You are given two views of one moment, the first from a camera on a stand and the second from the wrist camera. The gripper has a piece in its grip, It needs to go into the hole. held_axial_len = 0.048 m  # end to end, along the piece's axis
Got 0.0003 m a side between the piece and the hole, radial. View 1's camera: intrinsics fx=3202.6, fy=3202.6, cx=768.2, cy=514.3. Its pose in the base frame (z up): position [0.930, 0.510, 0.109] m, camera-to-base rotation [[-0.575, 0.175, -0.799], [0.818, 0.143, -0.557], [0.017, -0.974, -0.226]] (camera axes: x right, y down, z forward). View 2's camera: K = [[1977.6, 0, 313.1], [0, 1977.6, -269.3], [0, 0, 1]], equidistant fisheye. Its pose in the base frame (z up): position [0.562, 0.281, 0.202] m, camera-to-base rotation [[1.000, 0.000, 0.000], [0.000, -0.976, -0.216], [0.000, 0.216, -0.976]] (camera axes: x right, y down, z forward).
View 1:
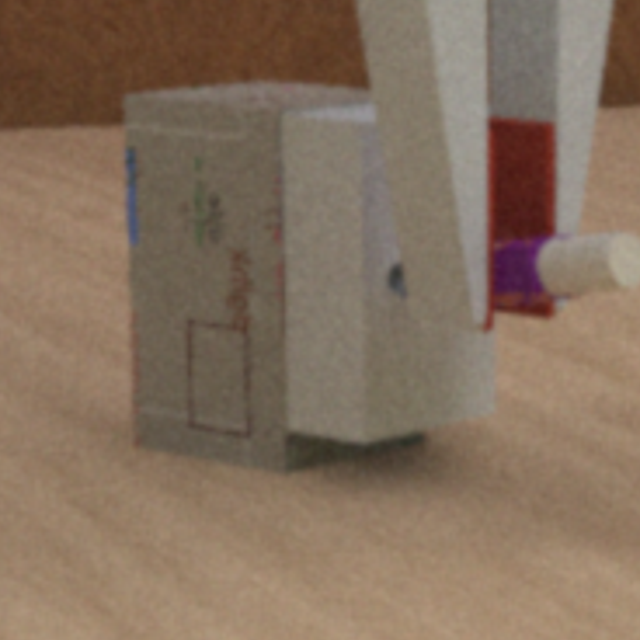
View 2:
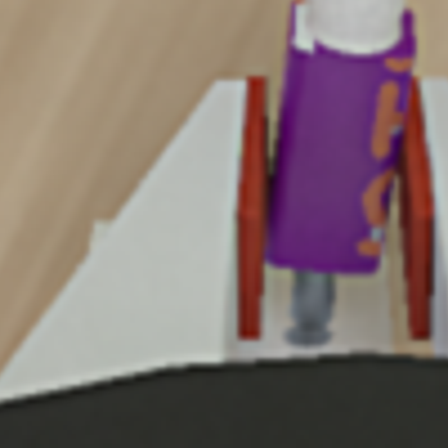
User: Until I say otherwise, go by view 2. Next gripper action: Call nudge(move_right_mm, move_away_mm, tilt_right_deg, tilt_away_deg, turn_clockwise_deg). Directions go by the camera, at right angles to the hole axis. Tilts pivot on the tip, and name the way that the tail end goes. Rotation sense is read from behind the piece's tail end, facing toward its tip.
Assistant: nudge(-0.3, -0.7, -6, 11, 0)
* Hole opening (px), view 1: [398, 278]
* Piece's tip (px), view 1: [406, 284]
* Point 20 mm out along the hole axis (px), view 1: [498, 291]
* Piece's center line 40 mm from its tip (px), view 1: [587, 264]
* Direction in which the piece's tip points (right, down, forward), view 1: [-0.74, 0.02, 0.68]
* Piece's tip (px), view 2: [310, 316]
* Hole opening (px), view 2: [307, 335]
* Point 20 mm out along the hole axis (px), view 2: [307, 153]
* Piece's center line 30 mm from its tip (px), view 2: [347, 64]
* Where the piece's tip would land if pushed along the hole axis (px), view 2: [310, 332]
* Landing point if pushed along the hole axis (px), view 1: [397, 283]
